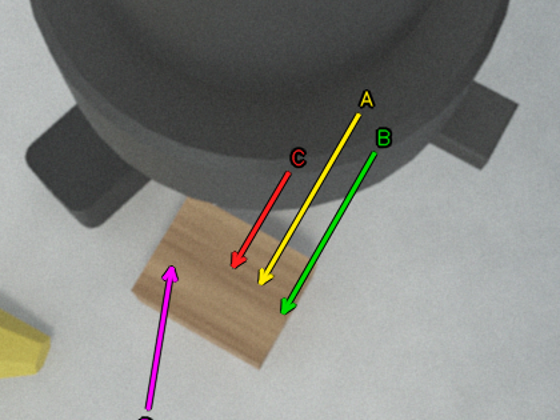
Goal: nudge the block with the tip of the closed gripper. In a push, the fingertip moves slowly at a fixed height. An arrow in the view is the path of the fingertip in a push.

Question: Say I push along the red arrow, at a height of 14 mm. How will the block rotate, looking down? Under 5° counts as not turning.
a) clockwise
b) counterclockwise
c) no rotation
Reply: c
